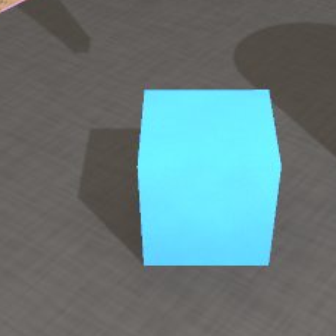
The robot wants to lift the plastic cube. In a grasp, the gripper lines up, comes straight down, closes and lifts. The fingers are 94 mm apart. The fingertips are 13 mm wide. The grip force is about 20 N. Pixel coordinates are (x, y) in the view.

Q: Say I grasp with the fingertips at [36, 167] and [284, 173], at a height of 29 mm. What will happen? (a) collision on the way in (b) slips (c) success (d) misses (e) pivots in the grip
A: c
